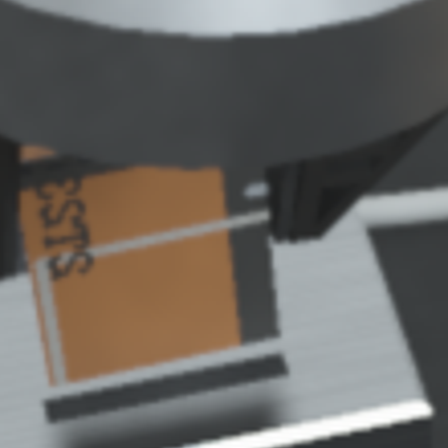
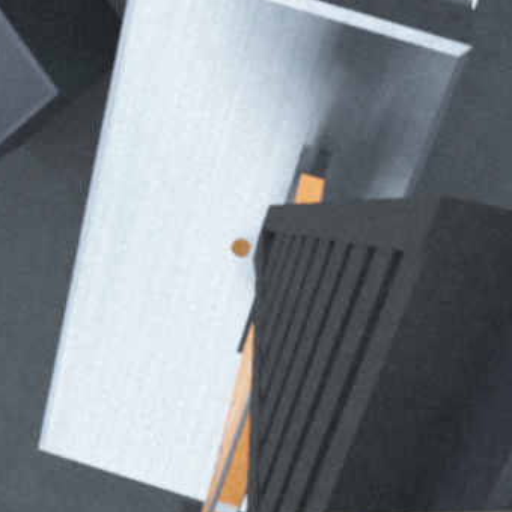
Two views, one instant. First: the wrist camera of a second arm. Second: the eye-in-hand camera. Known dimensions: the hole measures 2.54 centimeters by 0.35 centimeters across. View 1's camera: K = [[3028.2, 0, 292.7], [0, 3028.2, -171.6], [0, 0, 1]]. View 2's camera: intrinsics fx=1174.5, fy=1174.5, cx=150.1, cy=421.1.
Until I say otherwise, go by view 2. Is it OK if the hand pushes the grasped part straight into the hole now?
Yes. It's lined up and straight, so push it straight in.
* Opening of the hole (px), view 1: (166, 387)
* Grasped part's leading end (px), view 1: (164, 356)
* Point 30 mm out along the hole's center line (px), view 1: (144, 173)
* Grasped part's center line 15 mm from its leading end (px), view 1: (150, 254)
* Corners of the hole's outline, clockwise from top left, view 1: (42, 399), (282, 351), (290, 375), (47, 424)
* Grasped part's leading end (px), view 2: (277, 281)
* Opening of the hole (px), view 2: (283, 260)
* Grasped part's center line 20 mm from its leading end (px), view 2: (249, 406)
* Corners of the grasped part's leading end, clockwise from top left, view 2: (301, 172), (323, 179), (256, 375), (236, 370)
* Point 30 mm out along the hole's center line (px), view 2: (235, 441)
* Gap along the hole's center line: 4 mm
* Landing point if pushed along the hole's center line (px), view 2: (283, 258)
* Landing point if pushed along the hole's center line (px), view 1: (167, 386)

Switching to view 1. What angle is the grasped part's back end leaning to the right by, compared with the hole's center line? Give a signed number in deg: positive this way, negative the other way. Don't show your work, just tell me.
-1
